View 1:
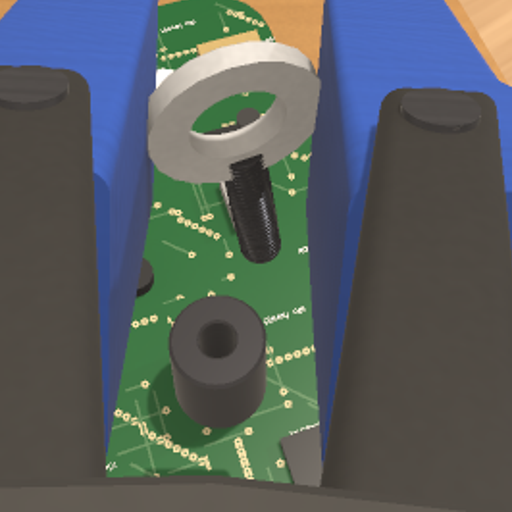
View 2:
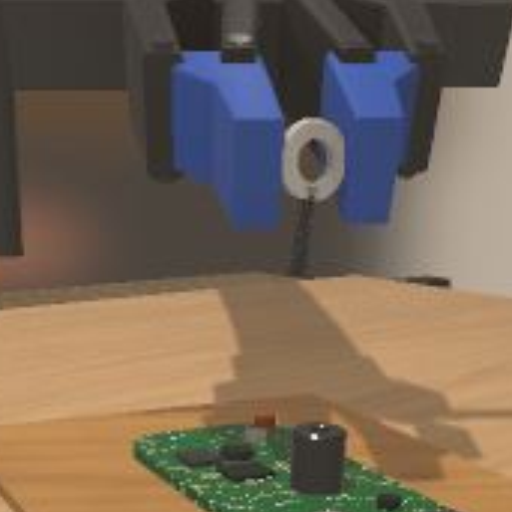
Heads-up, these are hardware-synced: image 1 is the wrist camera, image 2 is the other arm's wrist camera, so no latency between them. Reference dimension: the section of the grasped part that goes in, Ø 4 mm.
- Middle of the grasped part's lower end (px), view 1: x=260, y=245
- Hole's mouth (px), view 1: x=217, y=339
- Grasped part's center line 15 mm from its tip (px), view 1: x=243, y=158
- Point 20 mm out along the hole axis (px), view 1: x=211, y=257
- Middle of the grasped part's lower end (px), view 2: x=297, y=275
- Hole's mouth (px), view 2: x=319, y=429
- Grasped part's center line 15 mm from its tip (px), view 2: x=307, y=196
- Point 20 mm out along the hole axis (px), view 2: x=324, y=332
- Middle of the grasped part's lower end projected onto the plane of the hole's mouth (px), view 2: x=291, y=423
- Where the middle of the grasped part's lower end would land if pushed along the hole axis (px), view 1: x=261, y=375
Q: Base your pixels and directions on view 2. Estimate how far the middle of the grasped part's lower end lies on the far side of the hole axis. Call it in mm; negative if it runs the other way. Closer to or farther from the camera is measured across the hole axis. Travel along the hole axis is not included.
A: 3.0
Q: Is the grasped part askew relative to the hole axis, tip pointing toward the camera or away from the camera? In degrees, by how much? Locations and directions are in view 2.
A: Toward, 1°
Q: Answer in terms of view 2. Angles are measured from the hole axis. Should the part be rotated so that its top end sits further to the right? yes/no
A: no
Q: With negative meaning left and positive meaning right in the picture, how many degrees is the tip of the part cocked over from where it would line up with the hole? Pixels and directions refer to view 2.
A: -5°
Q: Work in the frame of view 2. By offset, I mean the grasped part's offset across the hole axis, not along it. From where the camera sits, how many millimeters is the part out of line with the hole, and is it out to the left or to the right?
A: 6.0 mm, to the left
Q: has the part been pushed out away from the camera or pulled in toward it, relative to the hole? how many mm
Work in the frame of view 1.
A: pulled in toward the camera, 4.6 mm
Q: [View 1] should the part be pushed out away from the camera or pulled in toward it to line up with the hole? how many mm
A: pushed out away from the camera, 4.6 mm
